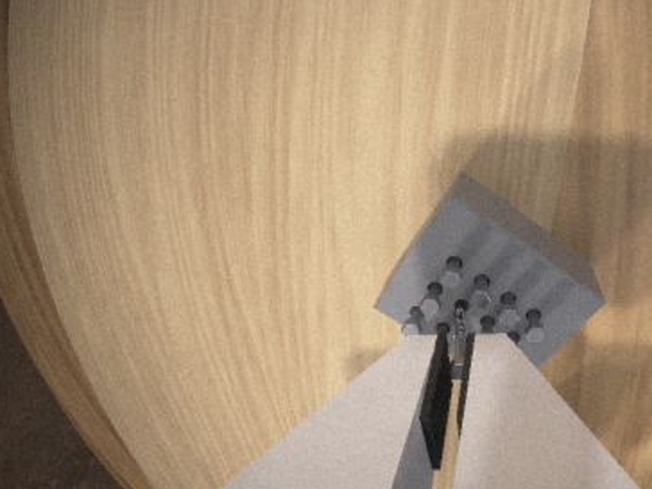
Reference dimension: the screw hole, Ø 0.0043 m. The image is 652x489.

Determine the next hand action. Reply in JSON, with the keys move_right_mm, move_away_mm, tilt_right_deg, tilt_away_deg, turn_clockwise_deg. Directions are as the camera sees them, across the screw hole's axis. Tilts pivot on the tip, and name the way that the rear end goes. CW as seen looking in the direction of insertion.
{"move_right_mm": 0.5, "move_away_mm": -1.8, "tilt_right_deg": -6, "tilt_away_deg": 1, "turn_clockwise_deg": 0}
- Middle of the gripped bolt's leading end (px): (458, 311)
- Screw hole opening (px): (461, 305)
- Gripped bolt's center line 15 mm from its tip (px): (459, 344)
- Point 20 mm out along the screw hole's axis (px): (453, 351)

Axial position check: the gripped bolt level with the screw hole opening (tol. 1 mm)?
Yes
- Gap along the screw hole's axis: 0.3 mm
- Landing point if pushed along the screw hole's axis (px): (459, 311)
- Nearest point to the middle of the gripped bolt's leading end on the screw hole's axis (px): (461, 306)
